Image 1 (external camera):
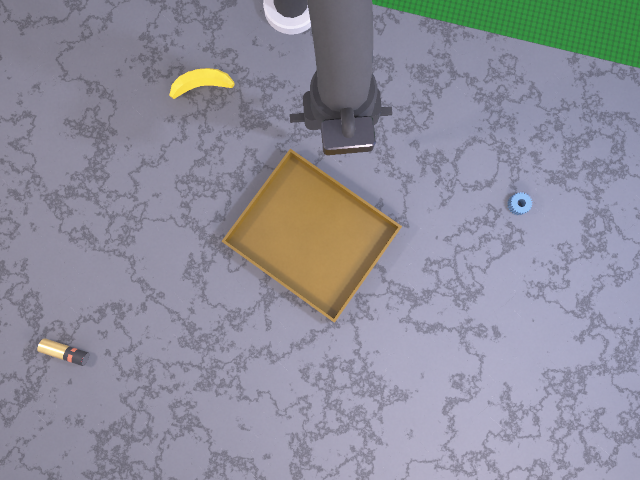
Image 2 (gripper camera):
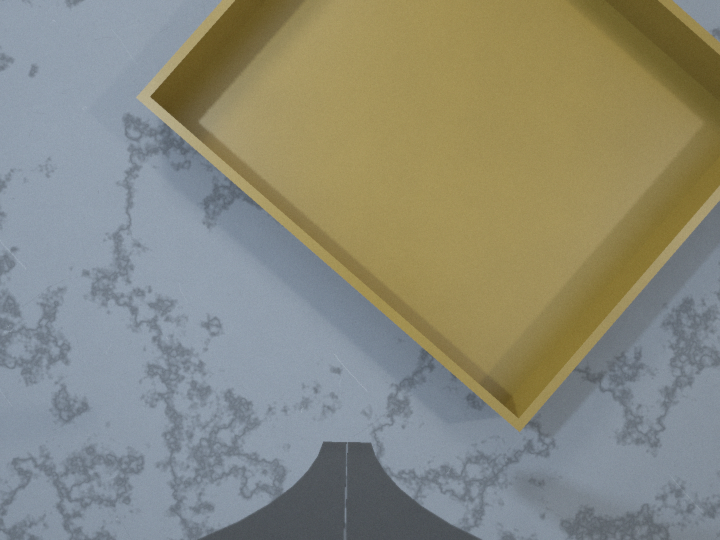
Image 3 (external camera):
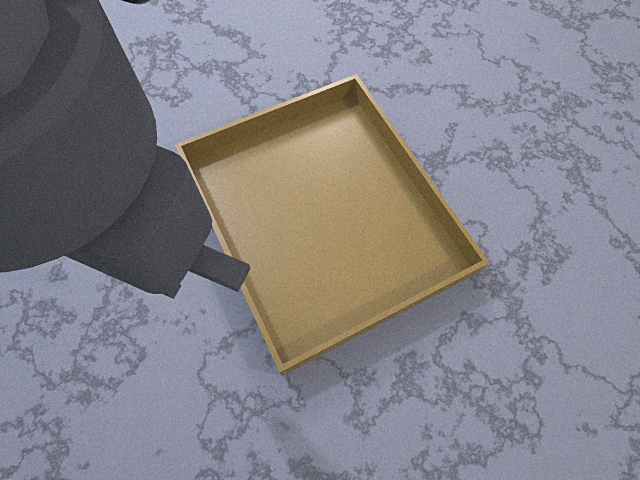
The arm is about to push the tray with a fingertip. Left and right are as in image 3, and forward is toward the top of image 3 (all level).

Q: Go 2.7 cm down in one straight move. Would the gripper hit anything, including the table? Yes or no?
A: No
